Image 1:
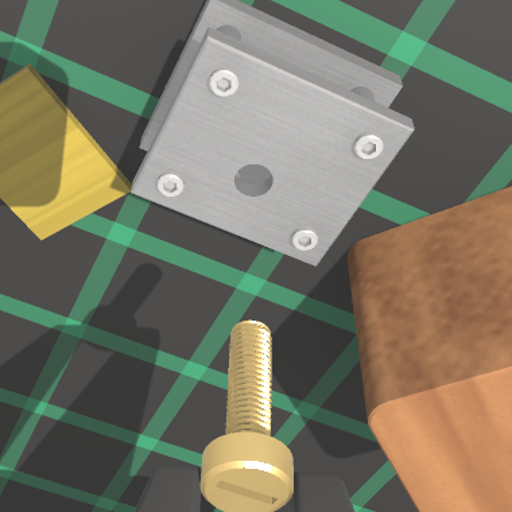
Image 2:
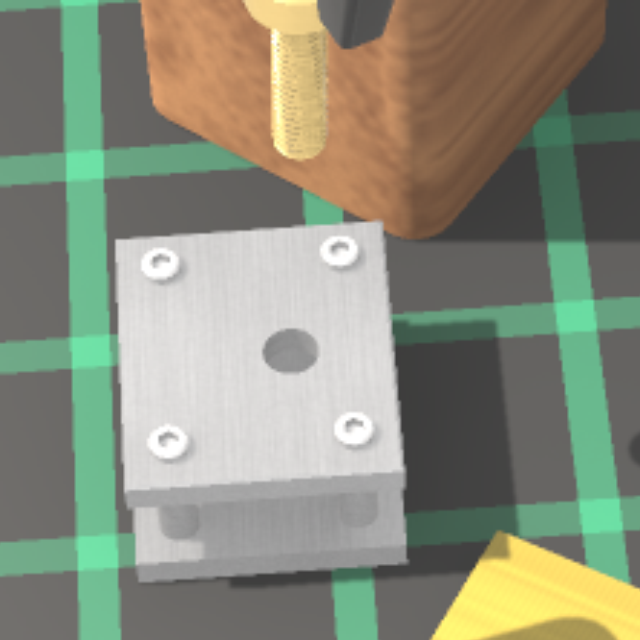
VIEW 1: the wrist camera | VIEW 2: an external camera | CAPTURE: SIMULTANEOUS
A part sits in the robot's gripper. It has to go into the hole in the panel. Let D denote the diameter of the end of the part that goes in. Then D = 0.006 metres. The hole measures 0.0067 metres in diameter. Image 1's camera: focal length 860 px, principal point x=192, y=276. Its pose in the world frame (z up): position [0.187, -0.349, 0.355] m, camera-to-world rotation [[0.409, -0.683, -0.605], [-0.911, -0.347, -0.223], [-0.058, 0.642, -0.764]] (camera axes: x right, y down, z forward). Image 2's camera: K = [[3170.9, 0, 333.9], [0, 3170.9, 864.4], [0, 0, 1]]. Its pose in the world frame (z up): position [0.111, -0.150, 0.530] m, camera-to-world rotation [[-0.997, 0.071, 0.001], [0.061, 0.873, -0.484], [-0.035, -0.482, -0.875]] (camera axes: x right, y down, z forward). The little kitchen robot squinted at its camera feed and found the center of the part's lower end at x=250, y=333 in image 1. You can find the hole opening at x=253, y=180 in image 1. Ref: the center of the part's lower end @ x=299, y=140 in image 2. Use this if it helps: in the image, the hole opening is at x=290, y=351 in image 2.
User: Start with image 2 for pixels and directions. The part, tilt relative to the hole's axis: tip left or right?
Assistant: left

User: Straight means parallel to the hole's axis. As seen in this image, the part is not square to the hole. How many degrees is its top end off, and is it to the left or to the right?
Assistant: 2 degrees, to the right

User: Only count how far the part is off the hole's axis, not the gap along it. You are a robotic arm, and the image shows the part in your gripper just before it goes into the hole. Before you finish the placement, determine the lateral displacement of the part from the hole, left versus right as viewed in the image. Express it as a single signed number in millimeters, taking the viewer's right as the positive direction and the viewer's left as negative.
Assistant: +3 mm

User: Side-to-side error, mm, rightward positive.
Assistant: 3 mm

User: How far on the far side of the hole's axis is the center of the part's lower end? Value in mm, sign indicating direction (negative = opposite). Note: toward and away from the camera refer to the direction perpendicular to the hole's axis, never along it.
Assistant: 1

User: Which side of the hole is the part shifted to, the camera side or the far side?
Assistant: The far side, 1 mm.

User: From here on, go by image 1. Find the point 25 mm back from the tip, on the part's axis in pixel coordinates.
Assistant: x=247, y=479

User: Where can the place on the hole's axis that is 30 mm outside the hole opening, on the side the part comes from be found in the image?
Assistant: x=252, y=294

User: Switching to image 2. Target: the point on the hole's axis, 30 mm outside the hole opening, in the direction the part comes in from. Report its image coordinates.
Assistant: x=278, y=182

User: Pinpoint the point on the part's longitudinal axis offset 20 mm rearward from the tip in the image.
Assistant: x=298, y=8

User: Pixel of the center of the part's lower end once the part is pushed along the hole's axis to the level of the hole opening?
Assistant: x=313, y=342

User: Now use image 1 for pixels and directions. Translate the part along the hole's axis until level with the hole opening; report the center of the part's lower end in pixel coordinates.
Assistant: x=252, y=194

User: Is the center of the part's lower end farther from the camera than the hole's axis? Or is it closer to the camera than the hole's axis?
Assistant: farther

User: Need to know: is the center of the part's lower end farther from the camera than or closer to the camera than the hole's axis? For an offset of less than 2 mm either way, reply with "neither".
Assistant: farther

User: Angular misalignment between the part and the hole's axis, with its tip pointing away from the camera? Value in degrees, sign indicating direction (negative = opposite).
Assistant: -2

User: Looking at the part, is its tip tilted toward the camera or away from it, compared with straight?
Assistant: toward
